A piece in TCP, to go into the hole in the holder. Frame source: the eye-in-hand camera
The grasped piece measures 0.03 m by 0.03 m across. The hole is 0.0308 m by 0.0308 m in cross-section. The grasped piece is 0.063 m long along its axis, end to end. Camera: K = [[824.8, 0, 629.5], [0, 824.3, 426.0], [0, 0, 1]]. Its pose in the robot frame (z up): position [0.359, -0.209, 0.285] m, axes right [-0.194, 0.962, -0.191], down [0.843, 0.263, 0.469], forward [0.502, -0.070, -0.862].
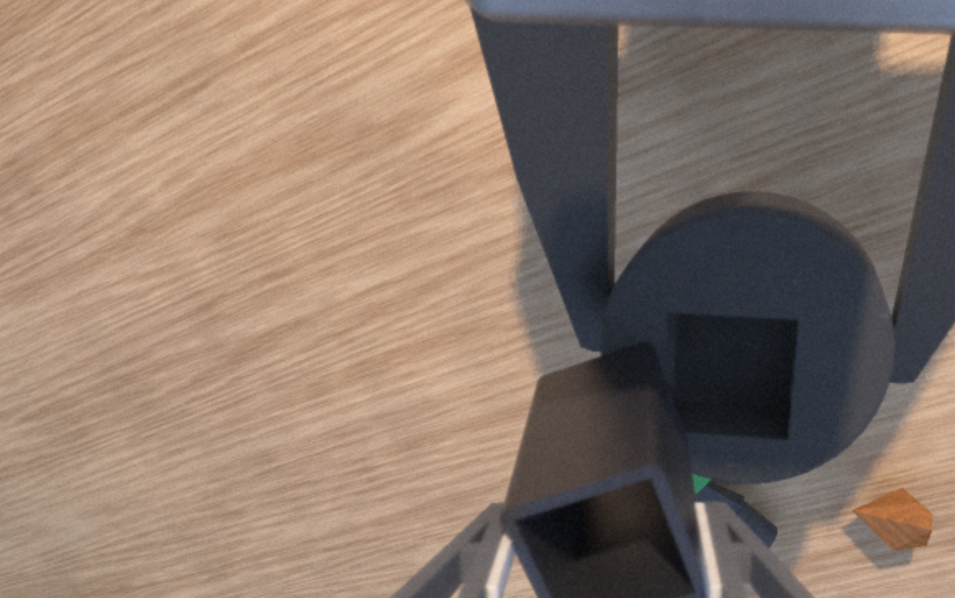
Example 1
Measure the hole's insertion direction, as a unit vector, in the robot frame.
[0.07, 0.00, -1.00]
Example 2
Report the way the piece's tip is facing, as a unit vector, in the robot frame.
[0.10, -0.18, -0.98]
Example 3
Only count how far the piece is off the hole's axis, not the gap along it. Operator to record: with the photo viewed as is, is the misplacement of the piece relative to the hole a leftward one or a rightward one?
Leftward
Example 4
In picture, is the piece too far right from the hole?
No
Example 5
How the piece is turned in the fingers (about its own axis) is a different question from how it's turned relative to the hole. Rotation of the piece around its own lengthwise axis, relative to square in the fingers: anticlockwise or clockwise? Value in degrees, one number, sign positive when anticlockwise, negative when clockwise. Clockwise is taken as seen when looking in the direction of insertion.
+19.6
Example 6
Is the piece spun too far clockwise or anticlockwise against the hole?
anticlockwise
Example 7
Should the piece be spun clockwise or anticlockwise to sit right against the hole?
clockwise
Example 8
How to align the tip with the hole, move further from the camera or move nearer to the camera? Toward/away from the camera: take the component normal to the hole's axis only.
Nearer
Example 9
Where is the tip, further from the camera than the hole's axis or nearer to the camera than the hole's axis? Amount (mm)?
Further, 18 mm
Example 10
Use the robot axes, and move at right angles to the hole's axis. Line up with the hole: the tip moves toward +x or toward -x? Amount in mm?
-x, 15 mm
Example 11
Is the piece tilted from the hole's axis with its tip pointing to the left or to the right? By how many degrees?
Left, 10.1°
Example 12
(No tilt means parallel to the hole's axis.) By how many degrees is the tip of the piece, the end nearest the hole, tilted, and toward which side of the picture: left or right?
10.1° to the left
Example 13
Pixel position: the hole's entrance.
[728, 377]
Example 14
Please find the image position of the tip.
[613, 412]
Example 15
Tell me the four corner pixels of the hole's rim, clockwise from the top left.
[666, 312], [799, 319], [788, 440], [664, 430]
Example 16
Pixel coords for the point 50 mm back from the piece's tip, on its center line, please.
[608, 518]
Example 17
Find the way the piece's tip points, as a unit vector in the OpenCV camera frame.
[0.00, -0.42, 0.91]
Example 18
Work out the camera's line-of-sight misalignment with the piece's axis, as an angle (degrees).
24.1°
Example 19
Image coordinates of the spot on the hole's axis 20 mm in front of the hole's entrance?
[721, 410]
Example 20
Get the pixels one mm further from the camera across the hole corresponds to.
3.9
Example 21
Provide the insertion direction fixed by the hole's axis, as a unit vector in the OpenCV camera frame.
[0.18, -0.41, 0.89]
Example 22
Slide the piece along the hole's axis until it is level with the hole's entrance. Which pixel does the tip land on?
[616, 406]
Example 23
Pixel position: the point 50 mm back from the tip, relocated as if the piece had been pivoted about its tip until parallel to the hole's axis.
[561, 515]
